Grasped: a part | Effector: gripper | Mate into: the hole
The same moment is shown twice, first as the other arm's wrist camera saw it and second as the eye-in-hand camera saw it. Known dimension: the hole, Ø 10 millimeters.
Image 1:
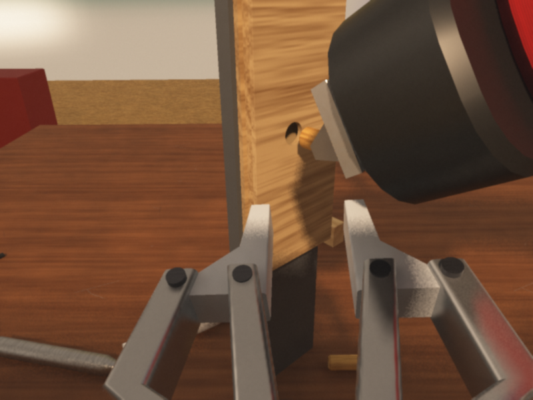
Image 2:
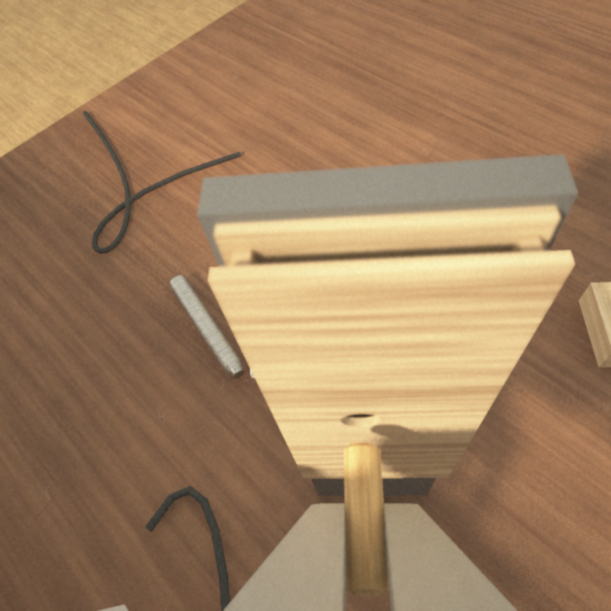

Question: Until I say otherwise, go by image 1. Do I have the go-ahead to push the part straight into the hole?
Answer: Yes. It's lined up and straight, so slide it straight in.
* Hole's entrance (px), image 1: [293, 133]
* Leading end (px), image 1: [304, 136]
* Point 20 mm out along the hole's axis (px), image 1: [330, 145]
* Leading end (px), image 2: [361, 446]
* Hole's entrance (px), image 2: [360, 420]
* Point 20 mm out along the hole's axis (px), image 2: [364, 507]
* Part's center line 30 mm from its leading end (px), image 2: [367, 591]
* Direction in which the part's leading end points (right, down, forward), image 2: [0.01, -0.85, 0.52]
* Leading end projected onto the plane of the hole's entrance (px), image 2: [360, 420]
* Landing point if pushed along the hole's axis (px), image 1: [293, 133]
